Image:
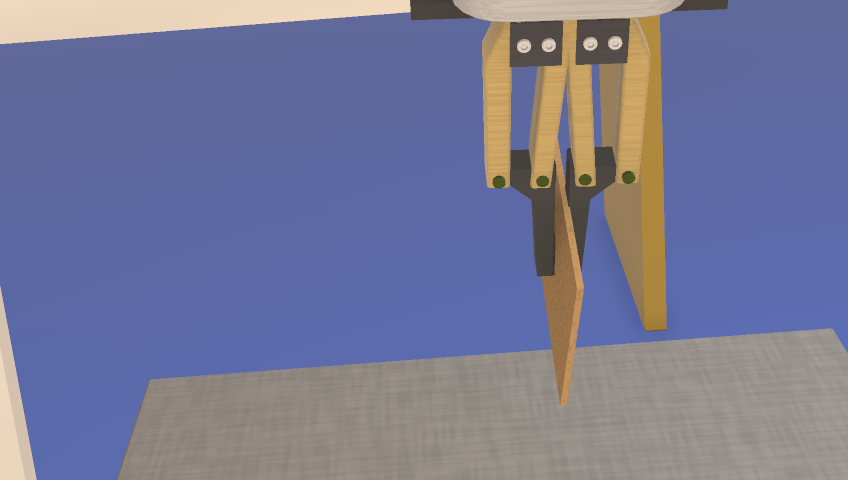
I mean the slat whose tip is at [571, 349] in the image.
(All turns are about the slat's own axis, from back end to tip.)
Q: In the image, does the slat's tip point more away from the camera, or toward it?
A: Toward

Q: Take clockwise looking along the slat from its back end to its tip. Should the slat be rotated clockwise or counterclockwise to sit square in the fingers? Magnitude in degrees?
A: Clockwise, 4°

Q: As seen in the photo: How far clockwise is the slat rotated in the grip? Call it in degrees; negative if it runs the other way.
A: 4
